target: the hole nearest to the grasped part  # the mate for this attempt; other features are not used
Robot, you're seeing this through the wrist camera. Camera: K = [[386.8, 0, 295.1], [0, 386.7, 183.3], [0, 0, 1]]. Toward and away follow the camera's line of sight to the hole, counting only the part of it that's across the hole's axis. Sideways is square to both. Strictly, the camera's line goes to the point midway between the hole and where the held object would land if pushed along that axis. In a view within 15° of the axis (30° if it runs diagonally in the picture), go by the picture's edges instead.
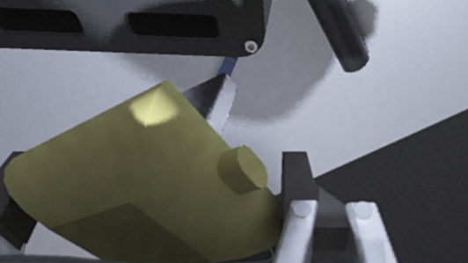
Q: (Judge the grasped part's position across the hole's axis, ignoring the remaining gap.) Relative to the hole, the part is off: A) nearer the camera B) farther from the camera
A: B

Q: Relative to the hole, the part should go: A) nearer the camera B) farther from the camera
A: A

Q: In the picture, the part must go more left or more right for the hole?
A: More left

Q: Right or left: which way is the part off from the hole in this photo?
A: It's off to the right.

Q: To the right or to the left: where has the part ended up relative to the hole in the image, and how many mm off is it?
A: To the right, 17 mm

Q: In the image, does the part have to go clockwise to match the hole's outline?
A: Yes.

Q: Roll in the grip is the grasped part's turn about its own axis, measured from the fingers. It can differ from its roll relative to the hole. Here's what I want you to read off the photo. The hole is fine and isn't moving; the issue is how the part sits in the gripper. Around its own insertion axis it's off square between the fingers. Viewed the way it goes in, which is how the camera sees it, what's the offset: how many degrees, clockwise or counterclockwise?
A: 30 degrees counterclockwise

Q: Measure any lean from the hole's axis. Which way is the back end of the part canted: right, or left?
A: It's canted left.

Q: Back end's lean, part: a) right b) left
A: b

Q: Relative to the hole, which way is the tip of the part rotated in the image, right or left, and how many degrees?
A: Right, 3 degrees
